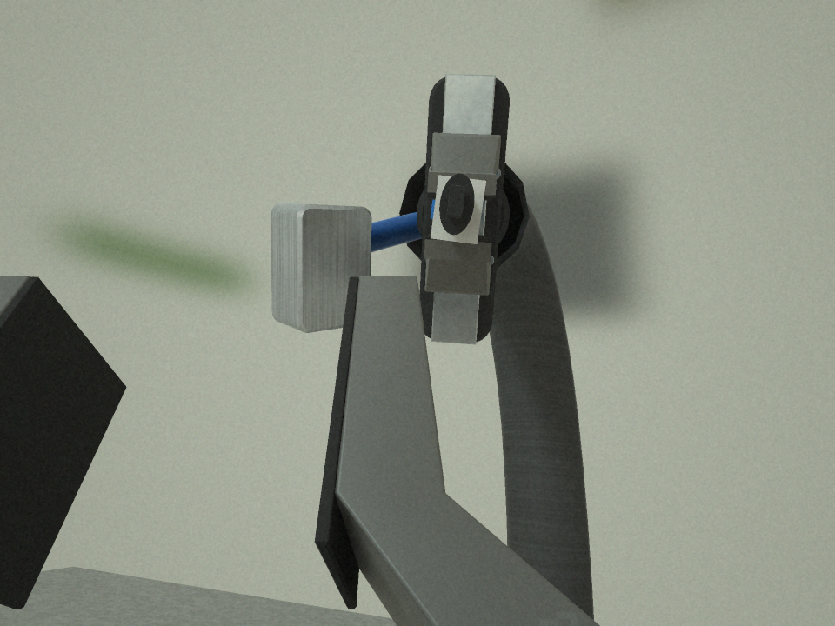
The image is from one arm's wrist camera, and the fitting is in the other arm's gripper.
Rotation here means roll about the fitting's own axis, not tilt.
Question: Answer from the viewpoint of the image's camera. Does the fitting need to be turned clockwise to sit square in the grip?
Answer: No
